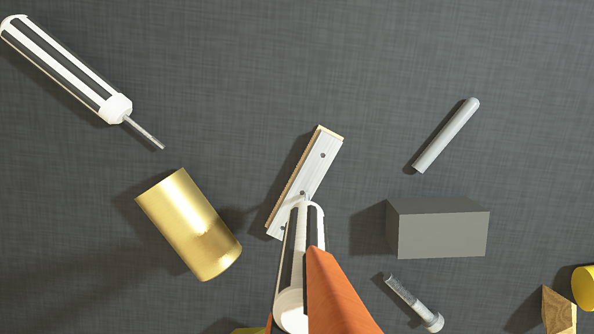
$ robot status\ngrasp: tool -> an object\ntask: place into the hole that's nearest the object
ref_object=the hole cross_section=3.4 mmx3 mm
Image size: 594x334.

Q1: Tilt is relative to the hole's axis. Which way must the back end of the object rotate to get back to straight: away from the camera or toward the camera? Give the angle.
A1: Toward the camera, 3°
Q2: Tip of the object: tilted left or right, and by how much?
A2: Right by 3°
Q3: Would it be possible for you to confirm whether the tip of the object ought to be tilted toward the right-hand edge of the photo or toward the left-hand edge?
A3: It ought to be tilted toward the left-hand edge.
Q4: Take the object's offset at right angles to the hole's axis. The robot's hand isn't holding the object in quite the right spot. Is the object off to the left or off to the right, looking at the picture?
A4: It's off to the right.
